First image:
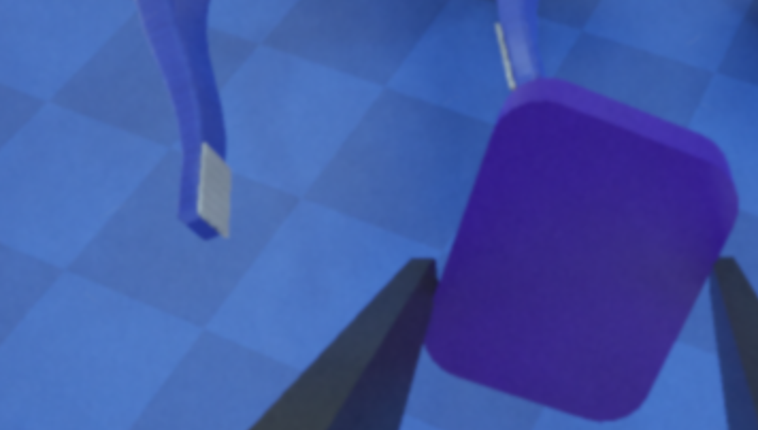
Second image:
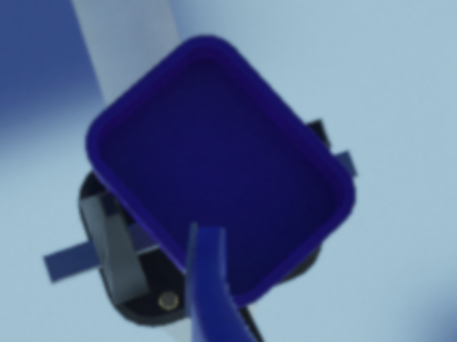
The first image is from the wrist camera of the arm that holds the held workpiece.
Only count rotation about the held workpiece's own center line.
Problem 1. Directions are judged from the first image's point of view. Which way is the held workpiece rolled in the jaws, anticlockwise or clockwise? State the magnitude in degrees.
Clockwise, 22°
